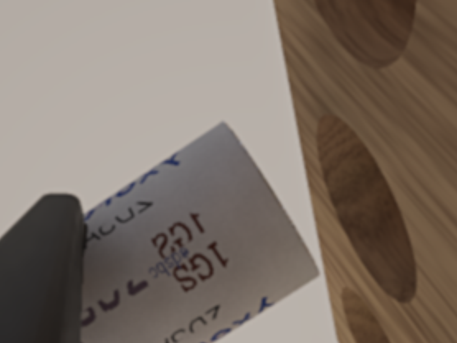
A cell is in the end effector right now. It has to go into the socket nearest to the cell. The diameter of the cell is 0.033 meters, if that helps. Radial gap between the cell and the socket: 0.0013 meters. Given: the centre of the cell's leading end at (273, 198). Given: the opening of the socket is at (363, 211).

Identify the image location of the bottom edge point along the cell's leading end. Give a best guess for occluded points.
(321, 274)
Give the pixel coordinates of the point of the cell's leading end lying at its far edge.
(270, 201)
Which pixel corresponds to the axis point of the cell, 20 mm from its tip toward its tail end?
(182, 258)
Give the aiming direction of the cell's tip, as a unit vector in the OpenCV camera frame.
[0.84, -0.53, -0.09]
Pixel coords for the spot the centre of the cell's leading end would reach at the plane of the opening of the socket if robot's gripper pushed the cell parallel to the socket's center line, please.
(333, 171)
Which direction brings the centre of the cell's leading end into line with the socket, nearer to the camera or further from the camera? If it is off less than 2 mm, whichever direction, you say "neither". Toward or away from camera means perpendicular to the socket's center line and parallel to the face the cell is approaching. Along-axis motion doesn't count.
nearer
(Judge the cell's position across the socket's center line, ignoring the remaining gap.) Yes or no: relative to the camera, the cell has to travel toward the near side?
Yes
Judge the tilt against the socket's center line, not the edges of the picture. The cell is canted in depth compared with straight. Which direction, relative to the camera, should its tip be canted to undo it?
Away from the camera
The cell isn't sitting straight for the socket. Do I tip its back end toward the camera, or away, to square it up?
Toward
